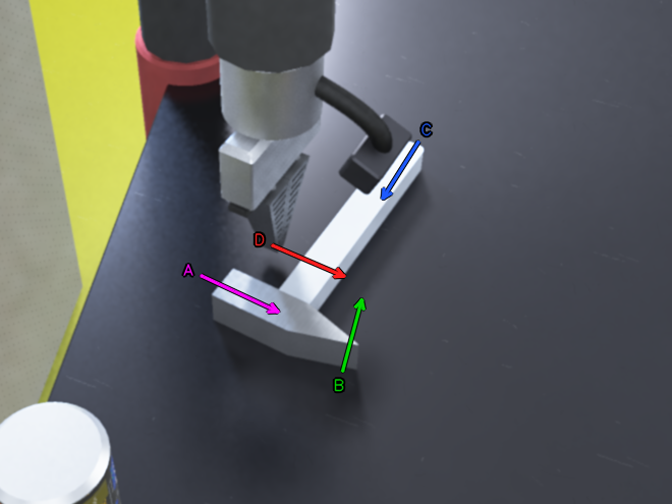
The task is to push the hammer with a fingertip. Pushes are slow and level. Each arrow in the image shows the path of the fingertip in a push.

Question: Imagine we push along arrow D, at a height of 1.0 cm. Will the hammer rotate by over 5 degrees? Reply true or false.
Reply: true
